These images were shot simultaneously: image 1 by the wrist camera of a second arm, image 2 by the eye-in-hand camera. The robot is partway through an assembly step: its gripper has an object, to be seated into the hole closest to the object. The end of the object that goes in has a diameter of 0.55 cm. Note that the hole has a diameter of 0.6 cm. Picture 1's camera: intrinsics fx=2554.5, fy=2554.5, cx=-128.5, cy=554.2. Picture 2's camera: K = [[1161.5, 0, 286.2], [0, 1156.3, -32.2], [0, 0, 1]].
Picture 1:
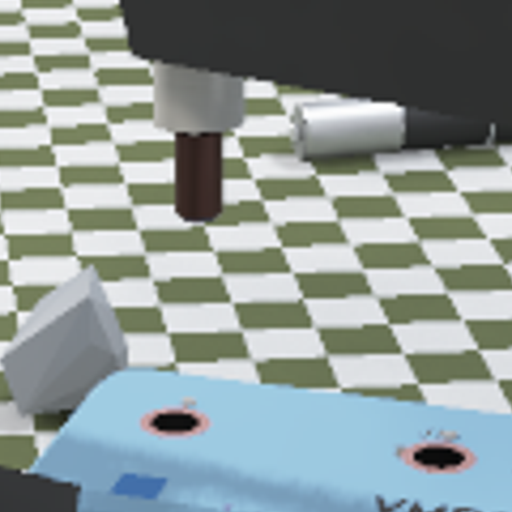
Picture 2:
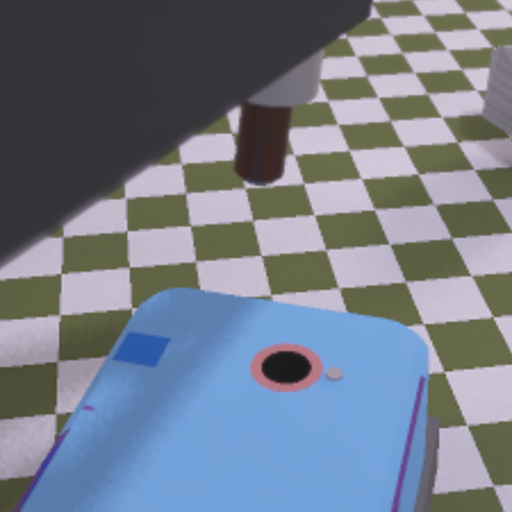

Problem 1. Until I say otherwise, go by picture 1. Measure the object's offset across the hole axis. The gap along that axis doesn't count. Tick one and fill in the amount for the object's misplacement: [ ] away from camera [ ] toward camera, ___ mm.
Toward camera, 3.2 mm
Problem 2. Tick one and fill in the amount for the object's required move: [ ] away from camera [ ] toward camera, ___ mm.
Away from camera, 3.2 mm
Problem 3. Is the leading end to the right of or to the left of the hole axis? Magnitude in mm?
Right, 2.4 mm
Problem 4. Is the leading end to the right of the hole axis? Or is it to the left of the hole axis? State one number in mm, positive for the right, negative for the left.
2.4
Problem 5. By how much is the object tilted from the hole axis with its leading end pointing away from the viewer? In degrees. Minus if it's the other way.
-7
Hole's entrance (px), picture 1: [174, 422]
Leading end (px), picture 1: [198, 219]
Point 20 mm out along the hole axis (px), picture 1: [176, 268]
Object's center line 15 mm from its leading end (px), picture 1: [198, 88]
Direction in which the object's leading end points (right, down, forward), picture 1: [0.05, 0.93, 0.35]
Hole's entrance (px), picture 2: [286, 367]
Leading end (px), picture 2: [257, 176]
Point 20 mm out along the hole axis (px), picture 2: [286, 221]
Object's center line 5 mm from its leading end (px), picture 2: [263, 135]
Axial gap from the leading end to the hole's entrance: 27.3 mm
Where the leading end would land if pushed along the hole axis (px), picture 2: [259, 381]
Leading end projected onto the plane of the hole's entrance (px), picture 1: [195, 434]
